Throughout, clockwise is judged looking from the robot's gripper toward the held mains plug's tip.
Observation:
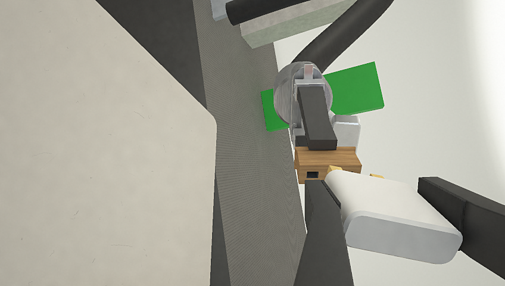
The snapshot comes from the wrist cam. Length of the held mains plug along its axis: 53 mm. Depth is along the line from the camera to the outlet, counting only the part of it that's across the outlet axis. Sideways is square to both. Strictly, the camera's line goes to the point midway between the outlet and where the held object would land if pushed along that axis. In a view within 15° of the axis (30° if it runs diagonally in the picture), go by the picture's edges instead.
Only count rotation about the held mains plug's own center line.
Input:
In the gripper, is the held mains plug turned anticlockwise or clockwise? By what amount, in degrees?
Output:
Clockwise, 13°
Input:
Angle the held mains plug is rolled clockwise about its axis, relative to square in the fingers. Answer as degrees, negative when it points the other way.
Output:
+13
